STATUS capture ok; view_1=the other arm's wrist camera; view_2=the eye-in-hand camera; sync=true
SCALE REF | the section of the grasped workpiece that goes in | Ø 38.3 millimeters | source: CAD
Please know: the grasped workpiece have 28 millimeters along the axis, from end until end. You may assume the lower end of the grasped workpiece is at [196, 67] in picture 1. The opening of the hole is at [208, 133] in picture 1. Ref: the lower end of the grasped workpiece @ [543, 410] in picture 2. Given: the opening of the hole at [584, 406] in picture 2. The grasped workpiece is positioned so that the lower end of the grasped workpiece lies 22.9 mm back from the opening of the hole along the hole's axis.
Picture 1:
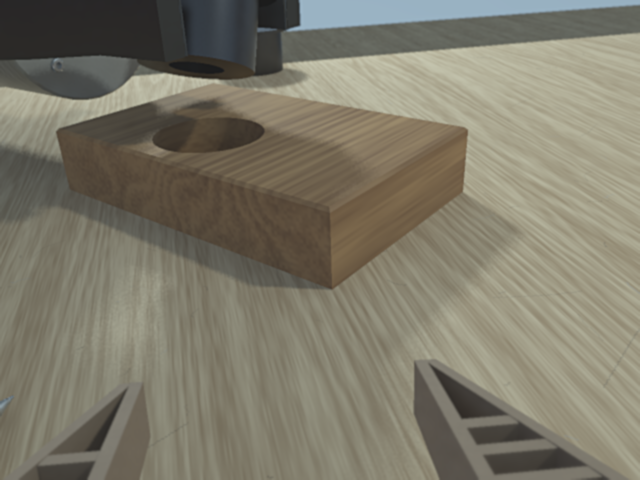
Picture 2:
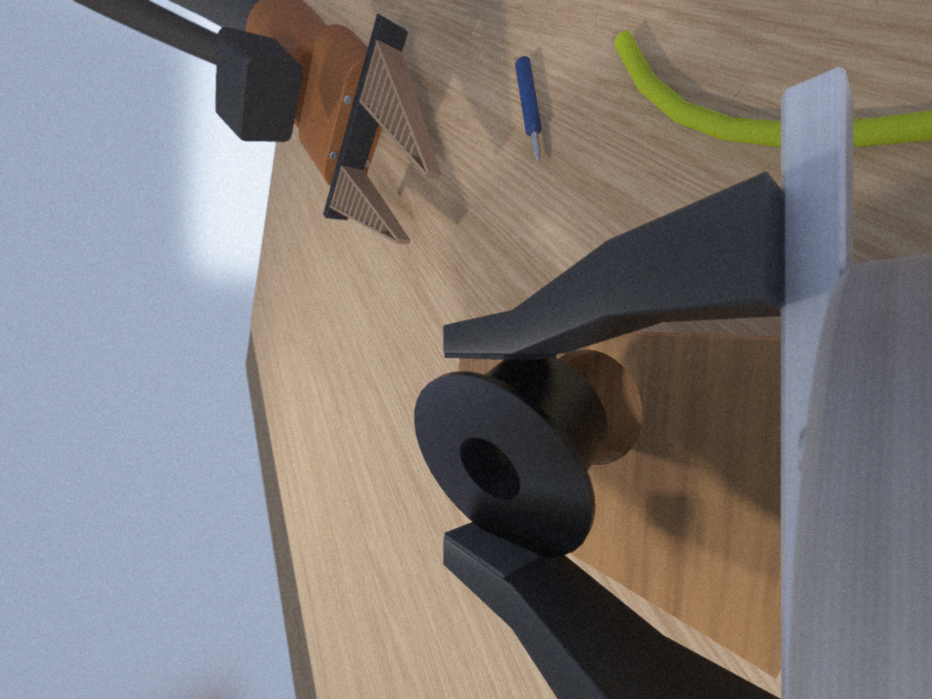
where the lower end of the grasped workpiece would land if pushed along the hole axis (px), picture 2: [586, 403]
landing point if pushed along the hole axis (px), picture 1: [205, 134]
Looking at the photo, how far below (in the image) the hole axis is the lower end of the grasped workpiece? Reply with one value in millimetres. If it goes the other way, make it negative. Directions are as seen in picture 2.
-1
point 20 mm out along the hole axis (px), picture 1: [201, 76]
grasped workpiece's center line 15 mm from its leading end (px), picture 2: [516, 438]
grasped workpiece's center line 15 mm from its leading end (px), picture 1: [199, 21]
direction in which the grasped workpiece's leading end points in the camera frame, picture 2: [0.62, -0.40, 0.68]
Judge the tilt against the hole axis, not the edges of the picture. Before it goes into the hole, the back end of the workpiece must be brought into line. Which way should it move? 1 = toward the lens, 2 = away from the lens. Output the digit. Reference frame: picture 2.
2
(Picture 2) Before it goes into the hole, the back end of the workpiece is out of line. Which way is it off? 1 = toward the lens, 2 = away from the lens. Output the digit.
1
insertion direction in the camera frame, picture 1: [0.03, 0.88, 0.47]
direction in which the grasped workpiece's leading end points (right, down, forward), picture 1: [-0.07, 1.00, 0.07]
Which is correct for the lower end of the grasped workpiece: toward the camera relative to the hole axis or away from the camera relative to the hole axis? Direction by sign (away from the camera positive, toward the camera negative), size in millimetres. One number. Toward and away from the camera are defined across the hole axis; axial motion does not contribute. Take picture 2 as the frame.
-1
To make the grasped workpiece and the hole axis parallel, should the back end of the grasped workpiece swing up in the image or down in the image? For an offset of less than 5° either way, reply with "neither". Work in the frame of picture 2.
up
